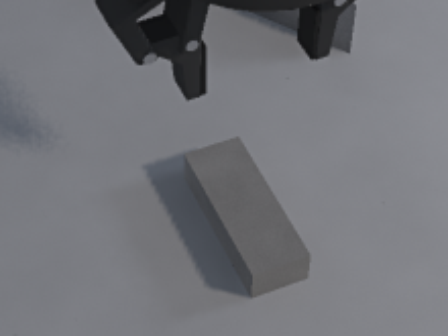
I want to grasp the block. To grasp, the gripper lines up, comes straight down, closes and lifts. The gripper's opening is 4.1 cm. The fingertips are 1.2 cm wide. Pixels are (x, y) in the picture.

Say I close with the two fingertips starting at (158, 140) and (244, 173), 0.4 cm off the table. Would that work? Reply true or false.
false
